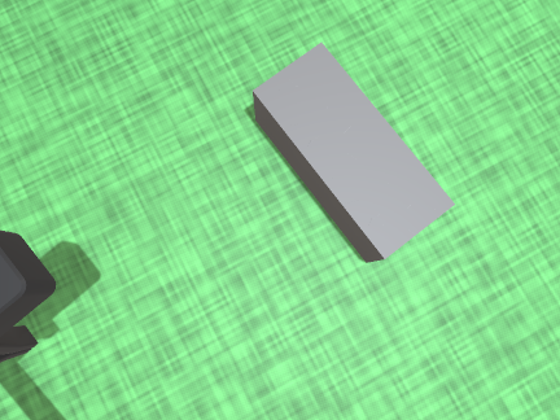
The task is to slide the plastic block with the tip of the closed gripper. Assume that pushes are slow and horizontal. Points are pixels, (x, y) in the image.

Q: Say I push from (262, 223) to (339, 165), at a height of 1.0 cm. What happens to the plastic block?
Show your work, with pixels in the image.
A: In the image, it goes mostly right.
The center of mass is at (345, 158). Projected to the push's height, it's at (341, 164).
The push's line passes through the center of mass.
Pushing right, through the center of mass, slides it with almost no turn.
Answer: It slides along with almost no turn.
